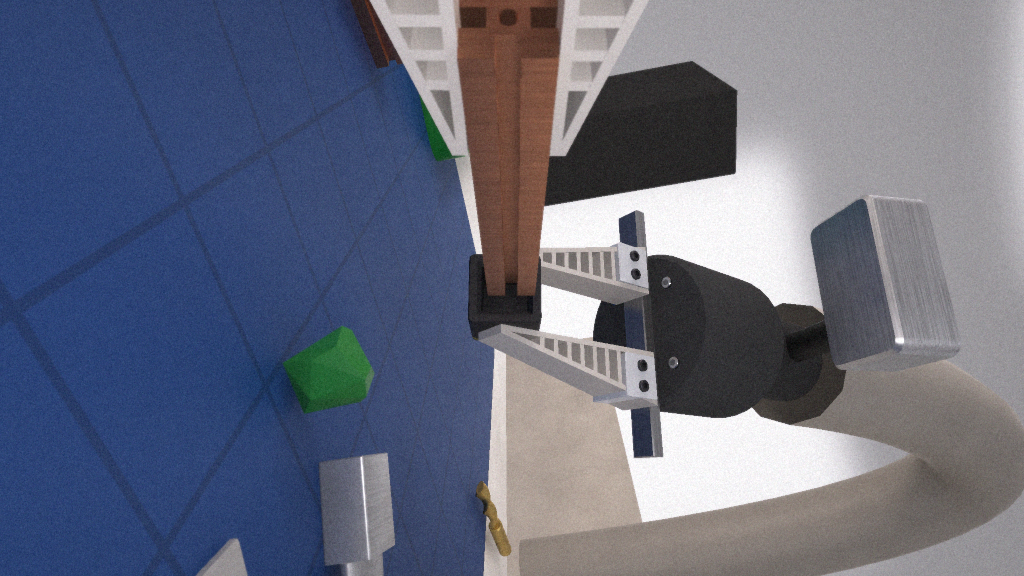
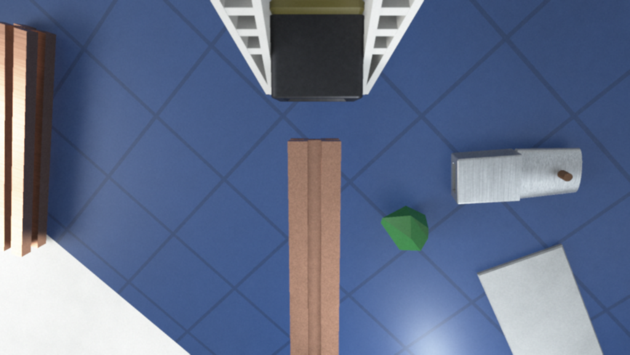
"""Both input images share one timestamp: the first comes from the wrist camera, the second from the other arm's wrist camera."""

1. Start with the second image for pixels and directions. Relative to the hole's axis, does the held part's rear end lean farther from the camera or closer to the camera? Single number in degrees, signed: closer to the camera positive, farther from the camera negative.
0
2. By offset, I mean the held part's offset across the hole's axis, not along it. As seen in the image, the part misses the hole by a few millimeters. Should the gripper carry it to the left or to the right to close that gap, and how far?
To the right, 1 mm
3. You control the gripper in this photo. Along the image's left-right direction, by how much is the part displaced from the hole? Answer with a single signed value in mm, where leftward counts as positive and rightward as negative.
+1 mm
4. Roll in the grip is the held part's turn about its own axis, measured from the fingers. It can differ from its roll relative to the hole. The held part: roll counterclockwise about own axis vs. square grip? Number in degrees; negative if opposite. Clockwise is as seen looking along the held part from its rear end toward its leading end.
0
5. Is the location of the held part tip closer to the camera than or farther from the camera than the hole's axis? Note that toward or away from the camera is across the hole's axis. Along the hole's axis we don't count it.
Closer
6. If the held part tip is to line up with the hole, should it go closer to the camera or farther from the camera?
Farther
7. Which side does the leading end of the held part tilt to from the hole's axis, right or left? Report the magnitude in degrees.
0°
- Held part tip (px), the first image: [511, 273]
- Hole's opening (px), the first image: [504, 287]
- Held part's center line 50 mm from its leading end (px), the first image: [510, 200]
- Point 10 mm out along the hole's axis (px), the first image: [504, 277]
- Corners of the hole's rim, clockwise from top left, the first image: [481, 265], [528, 265], [528, 310], [480, 310]
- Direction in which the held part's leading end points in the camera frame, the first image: [0.00, 0.32, 0.95]
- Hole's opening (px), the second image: [317, 100]
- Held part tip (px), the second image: [314, 139]
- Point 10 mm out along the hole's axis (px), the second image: [317, 133]
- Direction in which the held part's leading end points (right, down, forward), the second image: [0.00, -0.98, -0.18]
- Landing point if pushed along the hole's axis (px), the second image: [314, 99]
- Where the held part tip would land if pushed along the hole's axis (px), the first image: [511, 285]
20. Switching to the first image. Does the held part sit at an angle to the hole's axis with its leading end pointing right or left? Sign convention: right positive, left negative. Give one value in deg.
0
